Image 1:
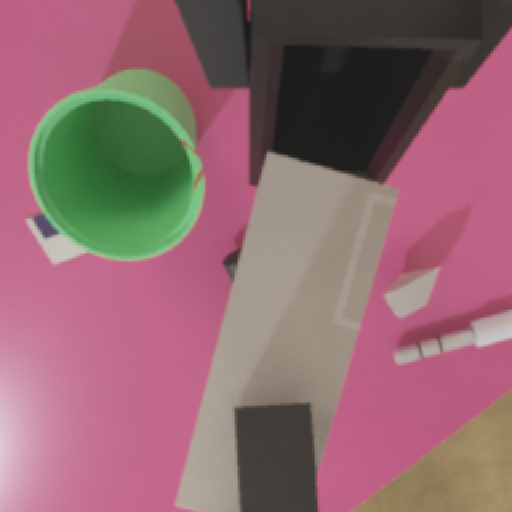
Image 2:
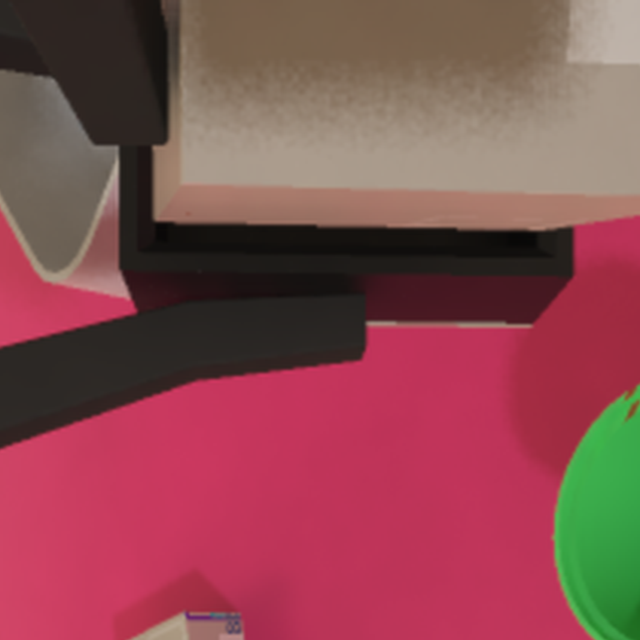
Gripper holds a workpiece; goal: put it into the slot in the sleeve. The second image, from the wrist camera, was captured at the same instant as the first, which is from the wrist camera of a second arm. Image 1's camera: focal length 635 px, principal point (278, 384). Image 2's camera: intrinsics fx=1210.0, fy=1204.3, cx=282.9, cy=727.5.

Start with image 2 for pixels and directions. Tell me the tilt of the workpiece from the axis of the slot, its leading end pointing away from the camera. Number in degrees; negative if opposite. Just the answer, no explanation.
14
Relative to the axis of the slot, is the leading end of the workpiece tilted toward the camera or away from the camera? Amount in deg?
Away, 14°
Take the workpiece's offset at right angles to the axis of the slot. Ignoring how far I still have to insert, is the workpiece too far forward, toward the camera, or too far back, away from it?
It's too far forward.
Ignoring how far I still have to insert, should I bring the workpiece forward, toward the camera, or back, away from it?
I should bring it back.
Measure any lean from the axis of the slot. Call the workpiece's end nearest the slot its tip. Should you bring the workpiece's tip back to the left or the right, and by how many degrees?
The right, 10°
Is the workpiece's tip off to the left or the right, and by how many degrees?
The left, 10°
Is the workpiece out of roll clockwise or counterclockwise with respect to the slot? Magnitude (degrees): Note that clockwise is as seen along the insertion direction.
Counterclockwise, 1°
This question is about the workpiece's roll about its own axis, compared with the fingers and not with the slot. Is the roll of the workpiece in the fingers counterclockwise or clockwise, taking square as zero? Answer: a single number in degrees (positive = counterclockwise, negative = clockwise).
-1
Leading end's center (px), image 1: (319, 200)
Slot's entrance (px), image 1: (334, 132)
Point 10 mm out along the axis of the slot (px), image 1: (334, 191)
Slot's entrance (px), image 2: (348, 158)
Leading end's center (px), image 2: (355, 143)
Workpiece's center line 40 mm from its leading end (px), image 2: (446, 88)
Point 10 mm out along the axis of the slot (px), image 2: (354, 126)
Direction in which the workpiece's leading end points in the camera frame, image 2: [-0.14, -0.33, 0.93]
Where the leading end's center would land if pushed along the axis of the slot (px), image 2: (349, 180)
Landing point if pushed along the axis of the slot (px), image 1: (319, 132)
